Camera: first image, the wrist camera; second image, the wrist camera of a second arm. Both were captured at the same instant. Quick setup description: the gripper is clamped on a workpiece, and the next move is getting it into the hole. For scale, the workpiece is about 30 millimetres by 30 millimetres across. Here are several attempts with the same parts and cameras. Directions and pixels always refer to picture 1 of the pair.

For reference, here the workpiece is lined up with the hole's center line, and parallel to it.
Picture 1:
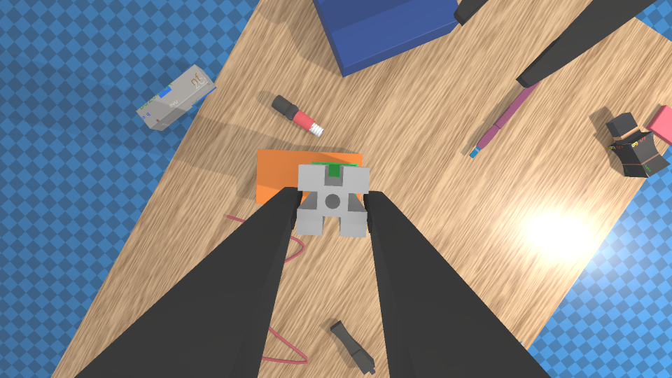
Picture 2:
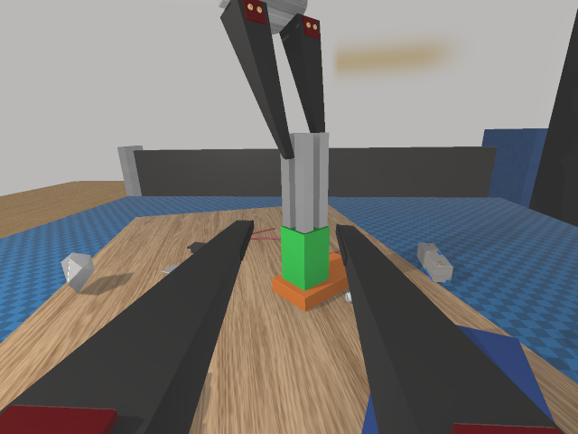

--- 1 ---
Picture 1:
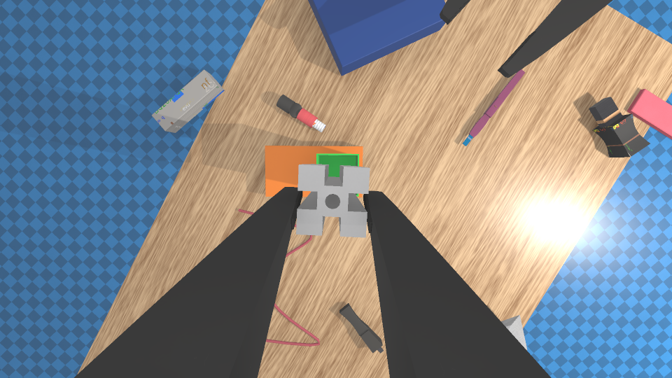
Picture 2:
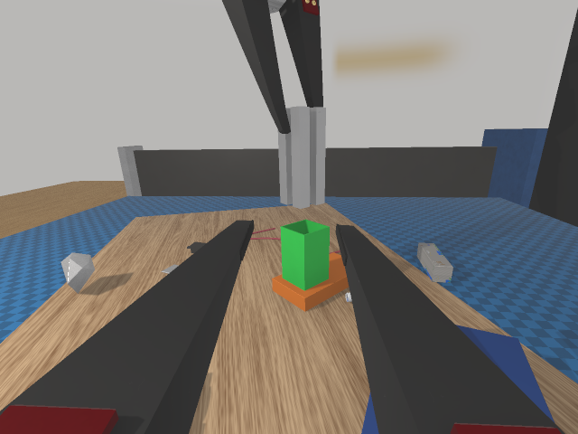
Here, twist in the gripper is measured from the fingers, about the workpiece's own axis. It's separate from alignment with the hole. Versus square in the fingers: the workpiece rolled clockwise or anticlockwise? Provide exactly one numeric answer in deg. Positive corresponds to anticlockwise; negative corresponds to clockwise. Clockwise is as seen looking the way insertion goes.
0
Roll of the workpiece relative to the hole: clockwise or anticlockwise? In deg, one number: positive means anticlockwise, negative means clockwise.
-2
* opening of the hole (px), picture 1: (337, 175)
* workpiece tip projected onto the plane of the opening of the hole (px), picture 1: (333, 184)

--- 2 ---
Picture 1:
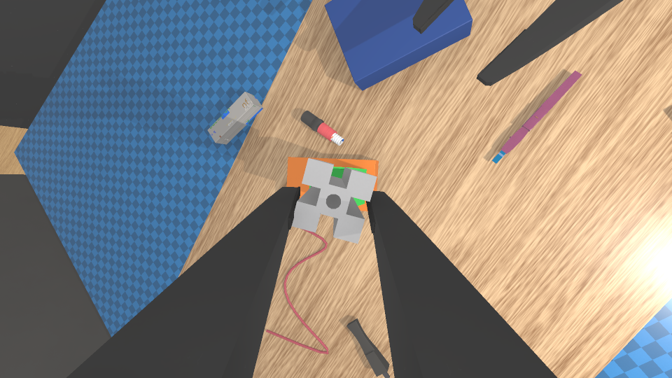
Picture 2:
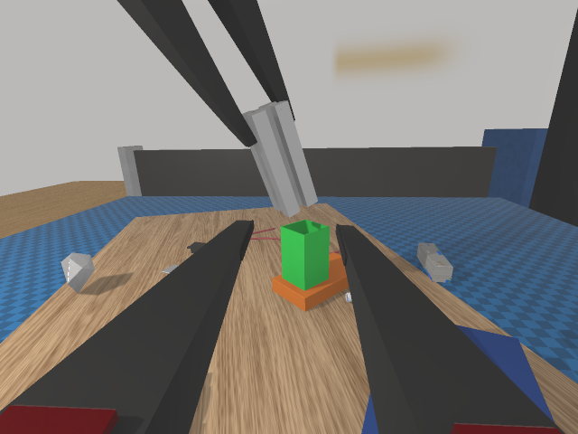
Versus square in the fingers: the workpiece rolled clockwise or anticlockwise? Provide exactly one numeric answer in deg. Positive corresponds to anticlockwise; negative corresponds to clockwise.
-12
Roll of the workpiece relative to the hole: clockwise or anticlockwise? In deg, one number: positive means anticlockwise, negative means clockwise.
-12
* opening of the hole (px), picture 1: (328, 187)
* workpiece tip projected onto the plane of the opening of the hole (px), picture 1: (344, 185)

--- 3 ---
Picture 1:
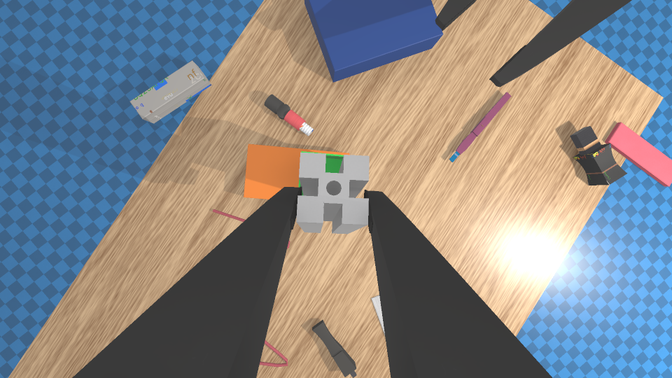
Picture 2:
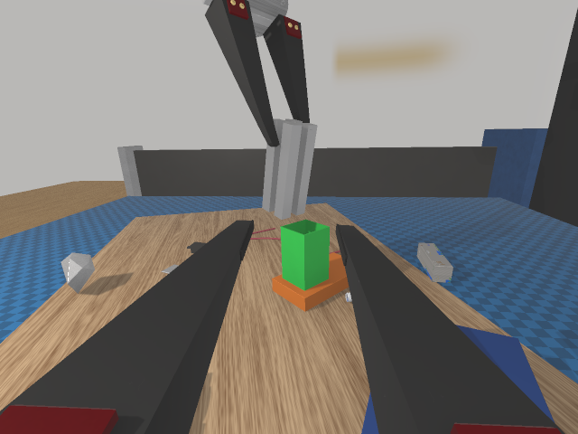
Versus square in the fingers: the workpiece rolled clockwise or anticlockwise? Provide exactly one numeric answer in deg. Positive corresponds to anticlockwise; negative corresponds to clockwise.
1
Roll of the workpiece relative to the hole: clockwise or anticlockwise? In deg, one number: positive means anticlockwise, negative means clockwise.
2
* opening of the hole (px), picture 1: (322, 175)
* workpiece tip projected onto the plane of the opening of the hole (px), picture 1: (326, 210)
